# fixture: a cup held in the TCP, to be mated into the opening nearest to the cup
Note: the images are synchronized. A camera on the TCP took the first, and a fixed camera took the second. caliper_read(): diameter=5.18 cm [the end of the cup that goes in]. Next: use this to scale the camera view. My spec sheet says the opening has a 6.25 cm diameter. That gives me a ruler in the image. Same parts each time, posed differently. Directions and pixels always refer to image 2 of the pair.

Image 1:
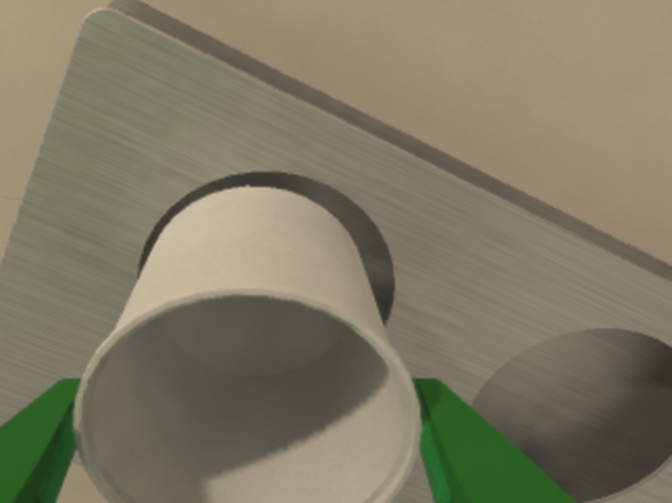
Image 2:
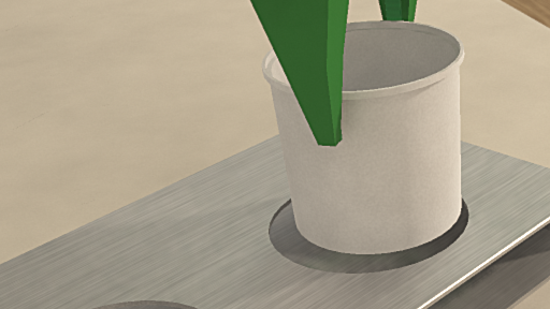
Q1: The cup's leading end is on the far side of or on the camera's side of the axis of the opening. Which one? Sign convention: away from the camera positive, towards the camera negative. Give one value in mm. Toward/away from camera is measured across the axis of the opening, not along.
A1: 1.4

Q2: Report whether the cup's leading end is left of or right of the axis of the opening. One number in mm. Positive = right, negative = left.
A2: 3.2

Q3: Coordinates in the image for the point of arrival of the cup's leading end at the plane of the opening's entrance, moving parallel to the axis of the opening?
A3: [378, 215]

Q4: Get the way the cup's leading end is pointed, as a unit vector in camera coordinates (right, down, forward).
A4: [0.07, 0.89, 0.45]

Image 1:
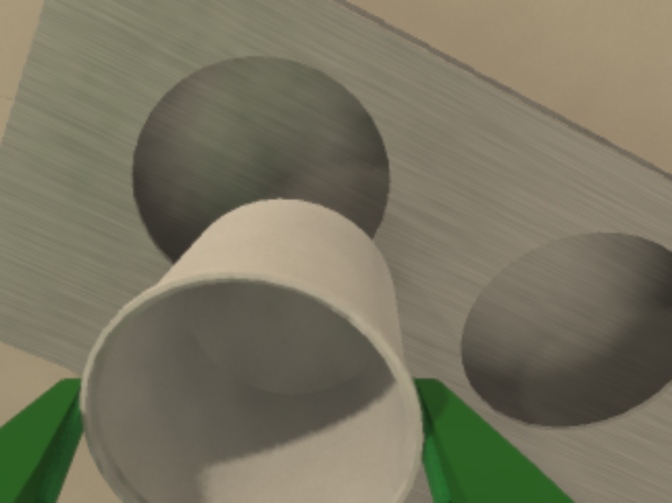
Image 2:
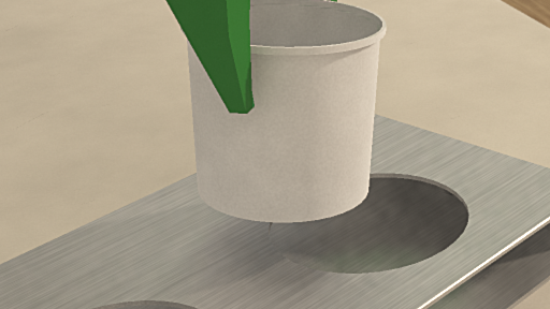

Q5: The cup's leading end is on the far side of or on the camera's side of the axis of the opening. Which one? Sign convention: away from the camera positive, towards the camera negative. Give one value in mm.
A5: 3.6

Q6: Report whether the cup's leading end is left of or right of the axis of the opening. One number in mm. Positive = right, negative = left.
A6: -24.7

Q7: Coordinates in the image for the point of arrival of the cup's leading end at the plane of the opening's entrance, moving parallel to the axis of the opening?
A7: [289, 223]

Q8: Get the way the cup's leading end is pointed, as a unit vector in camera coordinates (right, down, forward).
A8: [-0.05, 0.92, 0.38]

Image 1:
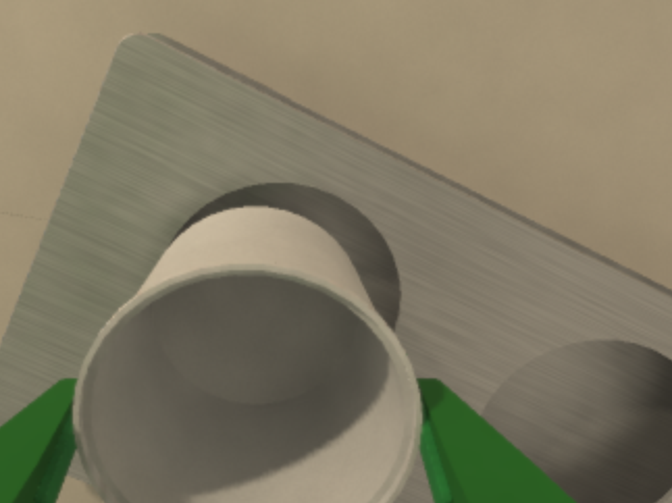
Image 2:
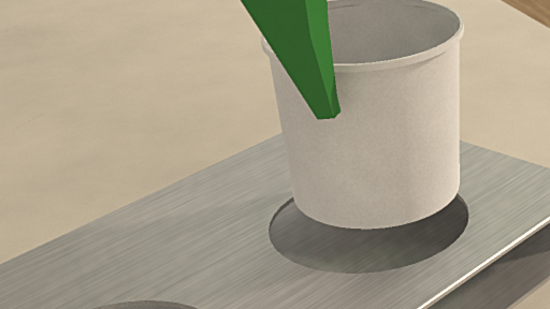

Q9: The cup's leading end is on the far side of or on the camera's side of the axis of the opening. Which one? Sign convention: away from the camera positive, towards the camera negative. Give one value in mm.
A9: 4.6

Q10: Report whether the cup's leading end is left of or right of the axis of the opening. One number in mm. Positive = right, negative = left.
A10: 3.4

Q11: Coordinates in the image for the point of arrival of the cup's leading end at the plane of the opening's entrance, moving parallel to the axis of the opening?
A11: [378, 210]

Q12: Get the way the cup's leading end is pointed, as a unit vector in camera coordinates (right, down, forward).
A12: [0.06, 0.88, 0.46]

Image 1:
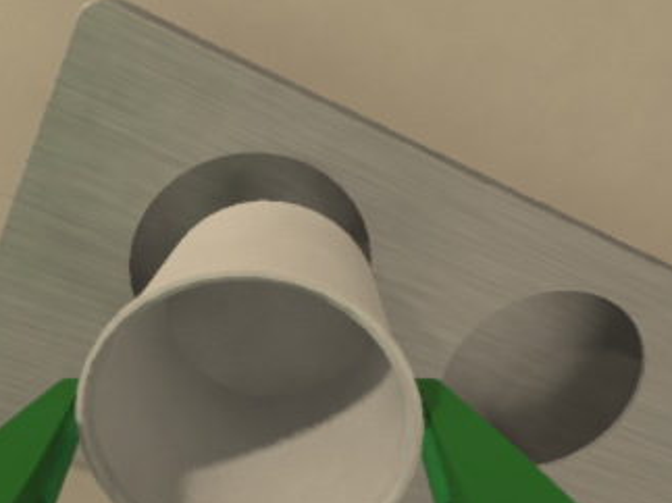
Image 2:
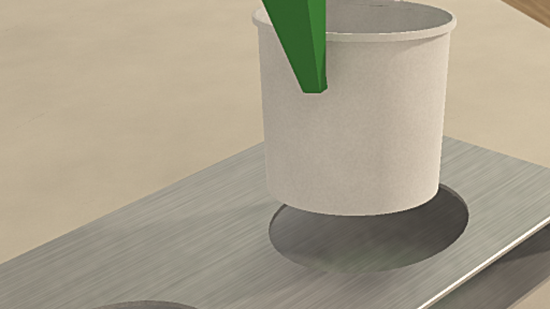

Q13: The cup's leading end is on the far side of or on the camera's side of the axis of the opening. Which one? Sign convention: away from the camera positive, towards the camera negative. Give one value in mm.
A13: -1.5

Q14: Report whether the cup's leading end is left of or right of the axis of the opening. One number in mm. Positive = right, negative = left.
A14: -3.7

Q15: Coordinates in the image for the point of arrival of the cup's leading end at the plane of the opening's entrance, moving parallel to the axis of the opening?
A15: [357, 222]

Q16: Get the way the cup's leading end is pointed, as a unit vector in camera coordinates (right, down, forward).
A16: [-0.03, 0.94, 0.33]
